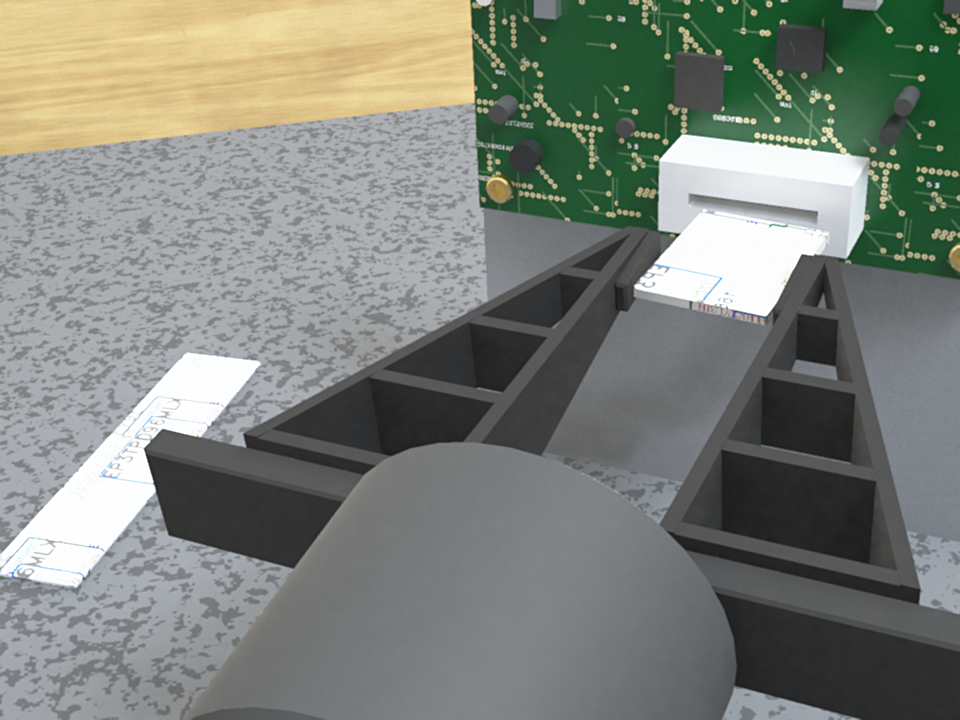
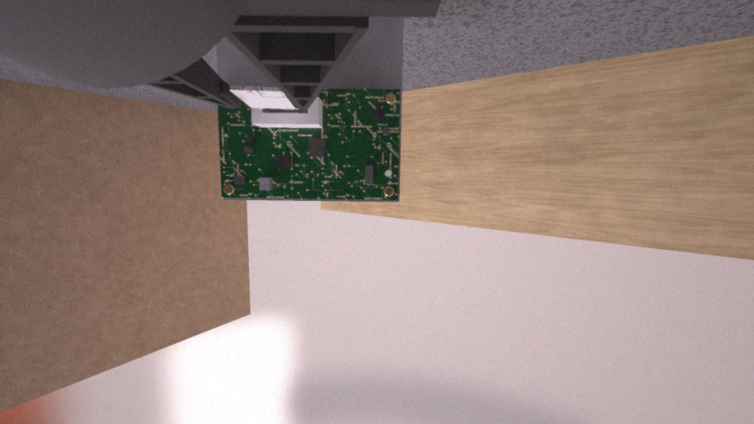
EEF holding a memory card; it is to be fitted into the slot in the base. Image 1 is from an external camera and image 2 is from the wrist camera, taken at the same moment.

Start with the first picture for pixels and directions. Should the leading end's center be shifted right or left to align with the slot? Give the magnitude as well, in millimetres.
left, 3.9 mm
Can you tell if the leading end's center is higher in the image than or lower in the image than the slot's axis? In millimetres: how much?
lower, 0.8 mm
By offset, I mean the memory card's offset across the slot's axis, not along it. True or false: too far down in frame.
True
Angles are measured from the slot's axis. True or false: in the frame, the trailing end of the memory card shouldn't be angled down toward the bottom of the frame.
True
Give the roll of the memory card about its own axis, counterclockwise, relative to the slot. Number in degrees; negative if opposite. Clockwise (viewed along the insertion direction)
0
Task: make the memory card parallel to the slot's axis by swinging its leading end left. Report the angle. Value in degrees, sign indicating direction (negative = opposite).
4
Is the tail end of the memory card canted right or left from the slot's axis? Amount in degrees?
left, 4°
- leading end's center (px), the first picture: [765, 225]
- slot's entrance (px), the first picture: [751, 208]
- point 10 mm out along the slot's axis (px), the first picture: [736, 230]
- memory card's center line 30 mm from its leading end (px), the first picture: [702, 300]
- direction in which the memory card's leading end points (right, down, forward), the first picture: [0.49, -0.49, 0.72]
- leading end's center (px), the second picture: [275, 106]
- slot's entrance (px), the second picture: [284, 110]
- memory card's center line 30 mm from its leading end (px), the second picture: [259, 90]
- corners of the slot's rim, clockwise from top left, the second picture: [261, 107], [307, 108], [307, 113], [262, 112]
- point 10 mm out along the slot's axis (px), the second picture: [279, 106]
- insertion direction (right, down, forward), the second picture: [0.01, -0.12, 0.99]
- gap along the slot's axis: 4.2 mm
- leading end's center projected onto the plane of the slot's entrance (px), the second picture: [277, 108]
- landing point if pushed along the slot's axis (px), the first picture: [771, 216]
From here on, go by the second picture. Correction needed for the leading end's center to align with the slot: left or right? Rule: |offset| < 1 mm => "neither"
right
